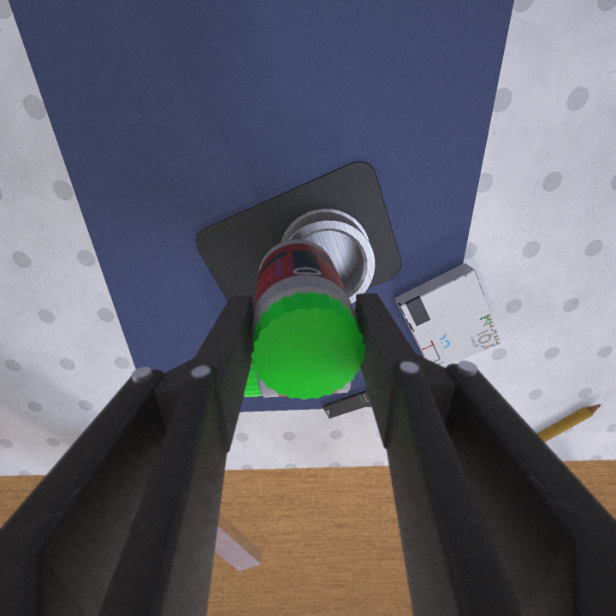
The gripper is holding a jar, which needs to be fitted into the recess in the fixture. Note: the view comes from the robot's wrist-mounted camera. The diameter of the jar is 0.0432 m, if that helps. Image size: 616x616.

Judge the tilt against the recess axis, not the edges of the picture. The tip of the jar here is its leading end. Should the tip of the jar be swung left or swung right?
It should be swung right.
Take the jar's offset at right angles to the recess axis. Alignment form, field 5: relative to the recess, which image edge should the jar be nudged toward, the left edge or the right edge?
Right edge
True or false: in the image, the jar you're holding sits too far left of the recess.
True
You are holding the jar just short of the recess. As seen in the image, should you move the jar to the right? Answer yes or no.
Yes
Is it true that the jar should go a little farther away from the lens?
Yes
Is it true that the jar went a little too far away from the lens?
No
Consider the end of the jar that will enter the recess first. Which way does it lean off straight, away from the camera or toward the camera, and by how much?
Toward the camera, 3°
